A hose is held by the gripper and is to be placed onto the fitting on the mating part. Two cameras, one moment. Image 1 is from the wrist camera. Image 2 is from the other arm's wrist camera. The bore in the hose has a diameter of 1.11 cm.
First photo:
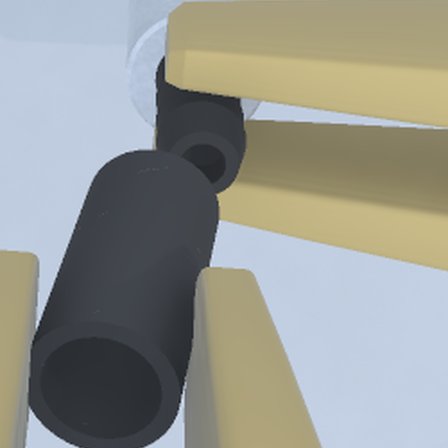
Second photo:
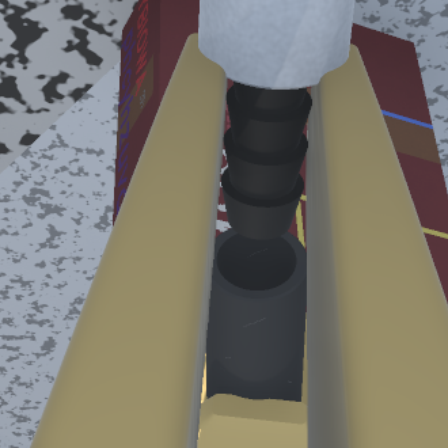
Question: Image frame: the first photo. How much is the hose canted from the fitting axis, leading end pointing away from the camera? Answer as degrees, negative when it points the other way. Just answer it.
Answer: -1
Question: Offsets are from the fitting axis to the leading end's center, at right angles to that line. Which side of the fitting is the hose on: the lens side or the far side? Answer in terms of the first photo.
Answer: the lens side
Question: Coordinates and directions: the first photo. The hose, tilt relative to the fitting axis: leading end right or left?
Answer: right
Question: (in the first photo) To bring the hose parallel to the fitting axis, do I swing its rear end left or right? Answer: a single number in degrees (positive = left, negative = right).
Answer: -8
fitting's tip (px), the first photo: (202, 164)
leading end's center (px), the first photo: (153, 207)
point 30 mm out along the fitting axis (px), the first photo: (212, 303)
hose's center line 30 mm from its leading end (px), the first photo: (106, 370)
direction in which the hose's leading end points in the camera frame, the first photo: [0.21, -0.44, 0.87]
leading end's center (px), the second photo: (256, 259)
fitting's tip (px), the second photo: (259, 219)
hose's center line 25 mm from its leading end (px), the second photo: (254, 377)
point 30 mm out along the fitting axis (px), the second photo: (245, 393)
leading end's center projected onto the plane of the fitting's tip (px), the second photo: (261, 193)
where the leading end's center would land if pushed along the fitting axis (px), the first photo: (152, 161)
